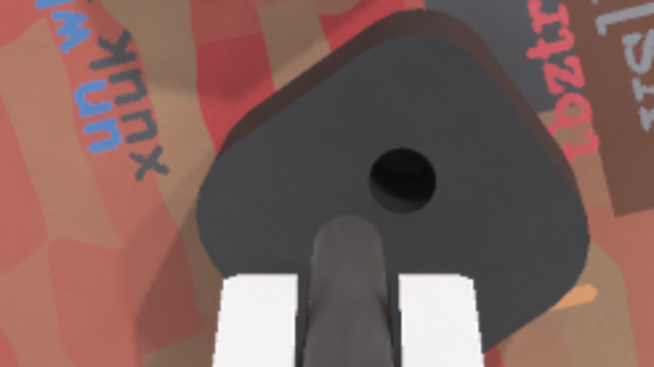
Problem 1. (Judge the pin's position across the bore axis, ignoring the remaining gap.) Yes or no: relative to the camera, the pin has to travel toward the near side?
Yes
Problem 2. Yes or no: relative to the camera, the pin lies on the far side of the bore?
Yes
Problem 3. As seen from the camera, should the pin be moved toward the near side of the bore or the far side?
near
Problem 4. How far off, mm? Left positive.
4.9 mm
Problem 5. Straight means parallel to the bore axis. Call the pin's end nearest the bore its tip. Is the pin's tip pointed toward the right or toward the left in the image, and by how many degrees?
Toward the left, 2°
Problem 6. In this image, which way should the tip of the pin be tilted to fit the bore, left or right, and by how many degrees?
Right, 2 degrees
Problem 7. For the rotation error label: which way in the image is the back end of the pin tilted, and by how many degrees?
Right, 2°
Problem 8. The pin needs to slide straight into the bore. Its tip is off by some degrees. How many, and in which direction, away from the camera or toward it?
4 degrees, away from the camera.
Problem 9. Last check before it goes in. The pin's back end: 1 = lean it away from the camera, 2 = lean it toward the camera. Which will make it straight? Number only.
1
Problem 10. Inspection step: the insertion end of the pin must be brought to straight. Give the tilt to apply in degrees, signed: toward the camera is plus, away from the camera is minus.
4°
